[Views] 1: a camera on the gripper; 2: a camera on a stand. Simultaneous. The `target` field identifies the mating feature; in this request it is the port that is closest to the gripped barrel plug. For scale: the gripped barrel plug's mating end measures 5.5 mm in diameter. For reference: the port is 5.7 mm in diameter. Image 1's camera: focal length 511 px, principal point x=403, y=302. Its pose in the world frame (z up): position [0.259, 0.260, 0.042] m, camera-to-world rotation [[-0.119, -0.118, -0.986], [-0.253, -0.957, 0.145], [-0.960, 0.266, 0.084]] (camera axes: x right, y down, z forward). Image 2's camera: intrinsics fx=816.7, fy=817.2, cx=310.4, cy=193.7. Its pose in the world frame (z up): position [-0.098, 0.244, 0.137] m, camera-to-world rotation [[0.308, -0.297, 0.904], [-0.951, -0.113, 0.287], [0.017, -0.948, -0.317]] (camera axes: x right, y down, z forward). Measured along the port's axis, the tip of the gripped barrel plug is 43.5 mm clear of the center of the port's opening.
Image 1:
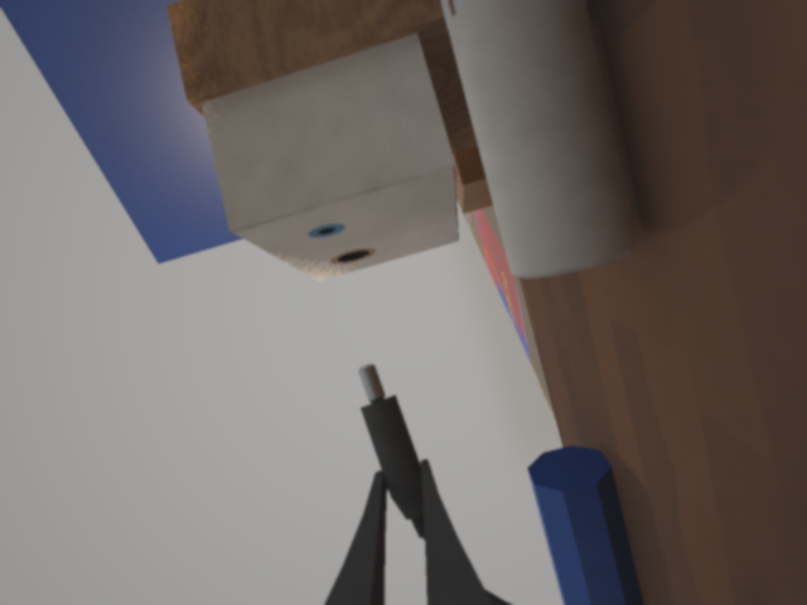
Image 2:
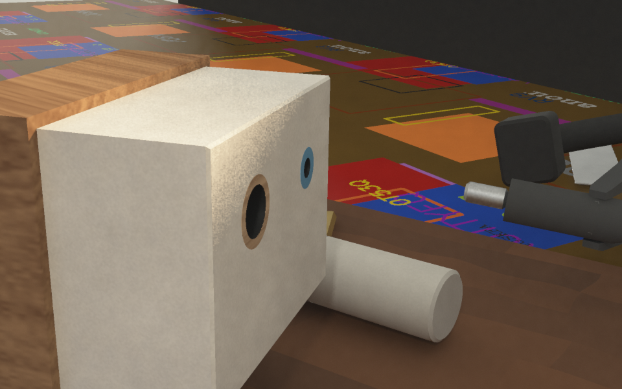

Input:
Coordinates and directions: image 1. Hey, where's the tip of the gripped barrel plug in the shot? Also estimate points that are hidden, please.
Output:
x=365, y=365

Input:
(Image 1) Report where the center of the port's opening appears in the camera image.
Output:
x=326, y=230

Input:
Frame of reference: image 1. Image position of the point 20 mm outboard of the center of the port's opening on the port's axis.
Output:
x=342, y=292

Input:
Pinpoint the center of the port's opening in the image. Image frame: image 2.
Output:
x=307, y=167

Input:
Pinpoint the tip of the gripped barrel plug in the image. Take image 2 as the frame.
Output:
x=465, y=191

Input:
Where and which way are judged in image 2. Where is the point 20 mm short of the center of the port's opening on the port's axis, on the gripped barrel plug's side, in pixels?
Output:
x=377, y=175

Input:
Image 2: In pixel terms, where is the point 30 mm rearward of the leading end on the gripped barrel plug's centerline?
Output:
x=583, y=214

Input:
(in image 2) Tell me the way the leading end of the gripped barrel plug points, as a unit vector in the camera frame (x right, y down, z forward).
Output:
[-0.95, -0.20, 0.25]

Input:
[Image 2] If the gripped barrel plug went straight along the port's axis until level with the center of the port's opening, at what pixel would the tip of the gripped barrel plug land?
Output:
x=306, y=173

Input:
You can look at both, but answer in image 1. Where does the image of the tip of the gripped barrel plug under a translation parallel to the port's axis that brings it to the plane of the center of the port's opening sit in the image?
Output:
x=331, y=229

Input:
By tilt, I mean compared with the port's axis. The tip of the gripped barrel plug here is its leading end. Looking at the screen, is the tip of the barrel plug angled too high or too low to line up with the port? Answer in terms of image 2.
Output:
Too high
